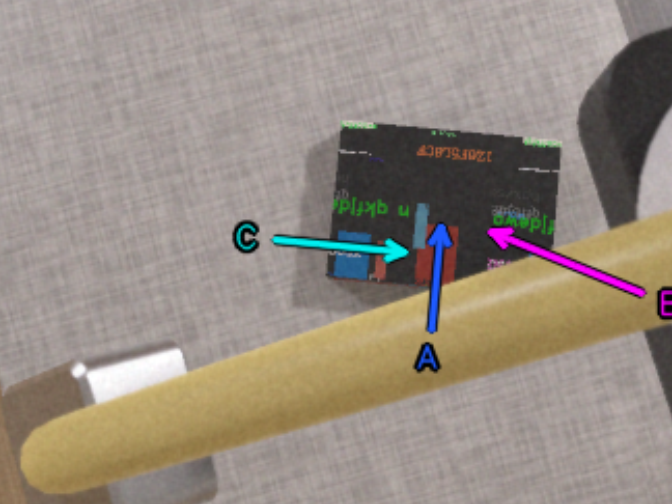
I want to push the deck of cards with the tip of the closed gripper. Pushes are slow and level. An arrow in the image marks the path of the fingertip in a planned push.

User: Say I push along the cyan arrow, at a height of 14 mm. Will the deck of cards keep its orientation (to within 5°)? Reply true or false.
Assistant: false
